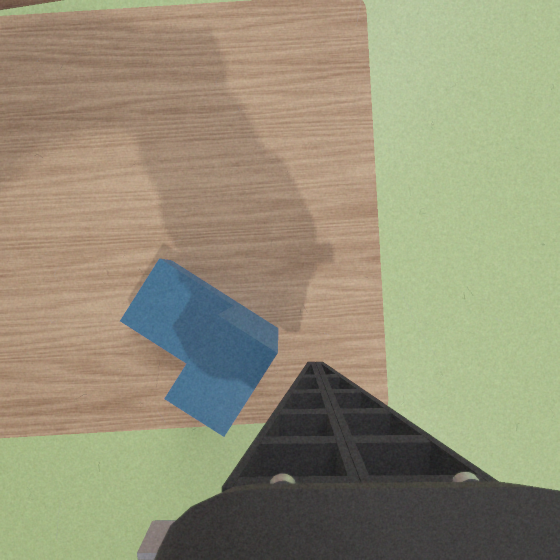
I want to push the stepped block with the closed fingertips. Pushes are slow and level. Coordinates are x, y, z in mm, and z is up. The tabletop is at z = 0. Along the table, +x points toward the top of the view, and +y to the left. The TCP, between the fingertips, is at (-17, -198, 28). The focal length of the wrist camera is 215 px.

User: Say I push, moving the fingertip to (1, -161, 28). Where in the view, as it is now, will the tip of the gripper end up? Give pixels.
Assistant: (240, 338)

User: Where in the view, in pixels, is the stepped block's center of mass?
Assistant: (213, 339)

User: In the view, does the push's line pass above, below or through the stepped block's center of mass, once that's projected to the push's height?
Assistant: Above it

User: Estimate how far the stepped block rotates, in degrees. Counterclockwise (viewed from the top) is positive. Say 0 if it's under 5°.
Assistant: 19
